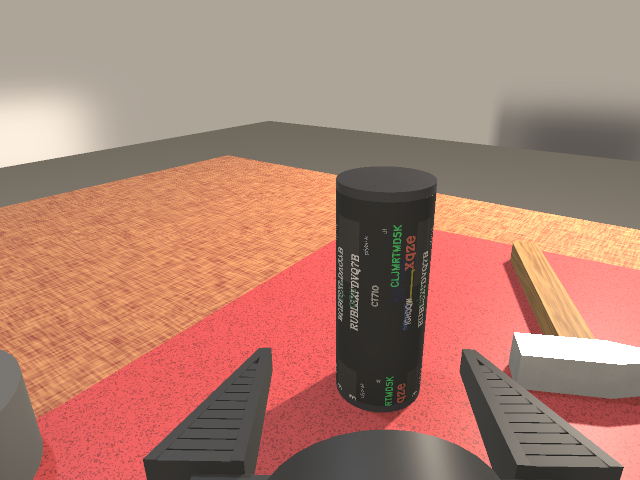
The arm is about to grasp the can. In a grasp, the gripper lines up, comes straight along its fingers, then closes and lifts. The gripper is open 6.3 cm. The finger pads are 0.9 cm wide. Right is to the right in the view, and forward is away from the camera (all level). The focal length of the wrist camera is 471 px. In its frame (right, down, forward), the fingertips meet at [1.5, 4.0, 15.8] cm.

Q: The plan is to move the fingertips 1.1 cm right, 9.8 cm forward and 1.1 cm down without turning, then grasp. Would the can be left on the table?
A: Yes.
